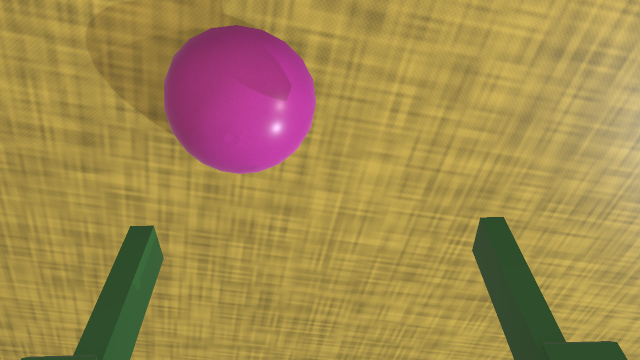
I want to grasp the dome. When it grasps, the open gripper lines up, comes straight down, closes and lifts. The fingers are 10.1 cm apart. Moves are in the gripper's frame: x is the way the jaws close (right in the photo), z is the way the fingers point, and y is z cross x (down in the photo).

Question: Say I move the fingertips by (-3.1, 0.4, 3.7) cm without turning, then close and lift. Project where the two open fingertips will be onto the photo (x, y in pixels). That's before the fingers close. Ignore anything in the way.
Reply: (105, 181) and (365, 175)

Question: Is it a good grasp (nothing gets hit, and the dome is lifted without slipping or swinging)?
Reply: No
